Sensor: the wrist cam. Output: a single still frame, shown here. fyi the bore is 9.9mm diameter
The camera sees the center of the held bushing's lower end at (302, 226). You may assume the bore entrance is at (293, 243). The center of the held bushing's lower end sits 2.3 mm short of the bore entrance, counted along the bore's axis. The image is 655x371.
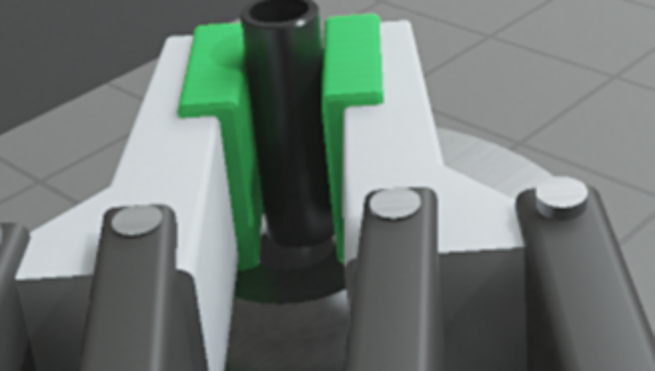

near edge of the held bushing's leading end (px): (305, 247)
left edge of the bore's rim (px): (253, 247)
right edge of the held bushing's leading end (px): (339, 221)
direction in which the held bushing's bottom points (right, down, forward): [0.08, 0.91, 0.41]
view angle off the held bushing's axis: 56°
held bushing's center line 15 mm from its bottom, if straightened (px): (291, 119)
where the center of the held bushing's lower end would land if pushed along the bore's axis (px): (304, 242)
